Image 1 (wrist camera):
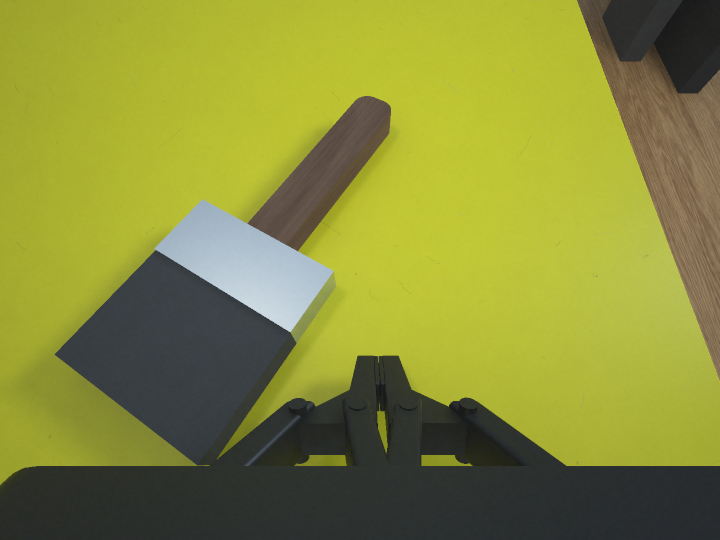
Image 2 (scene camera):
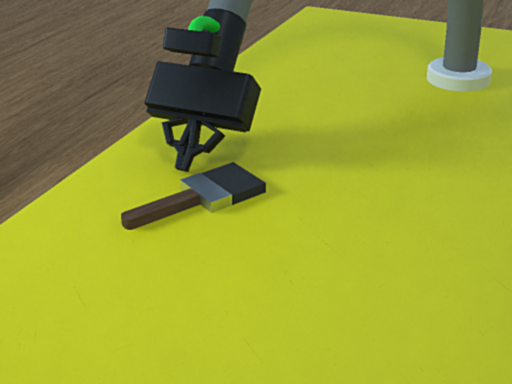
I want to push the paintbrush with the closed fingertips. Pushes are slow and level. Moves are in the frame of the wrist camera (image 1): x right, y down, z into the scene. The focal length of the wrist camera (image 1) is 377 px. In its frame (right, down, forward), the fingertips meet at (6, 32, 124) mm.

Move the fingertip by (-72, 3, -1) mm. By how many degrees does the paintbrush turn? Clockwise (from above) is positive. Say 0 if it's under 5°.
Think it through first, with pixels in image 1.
The push goes from (377, 368) to (158, 378).
In image 1, it goes mostly left.
The center of mass is at (252, 262).
The push's line passes below the center of mass.
Pushing left, below the center of mass, turns it clockwise.
Answer: 23

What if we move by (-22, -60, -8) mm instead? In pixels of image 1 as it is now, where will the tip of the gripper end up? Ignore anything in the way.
(308, 180)

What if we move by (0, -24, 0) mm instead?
(377, 296)

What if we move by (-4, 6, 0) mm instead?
(365, 385)
